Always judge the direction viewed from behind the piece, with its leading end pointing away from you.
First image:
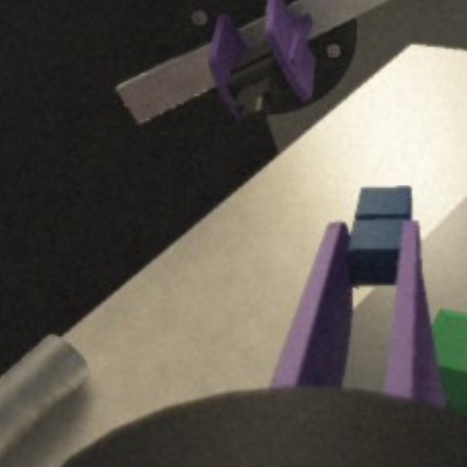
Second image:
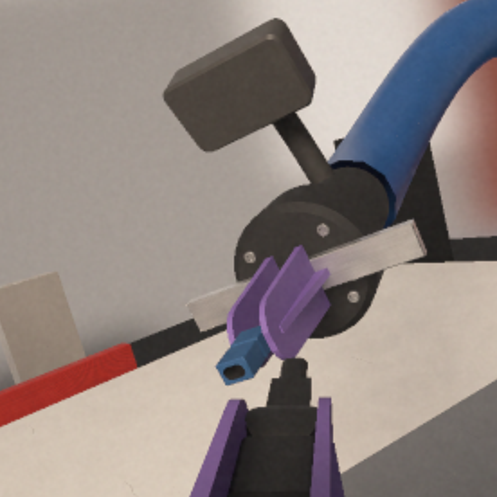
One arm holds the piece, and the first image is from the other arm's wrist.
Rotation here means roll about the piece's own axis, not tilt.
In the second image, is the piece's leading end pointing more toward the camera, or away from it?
away
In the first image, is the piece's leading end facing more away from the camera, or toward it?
toward
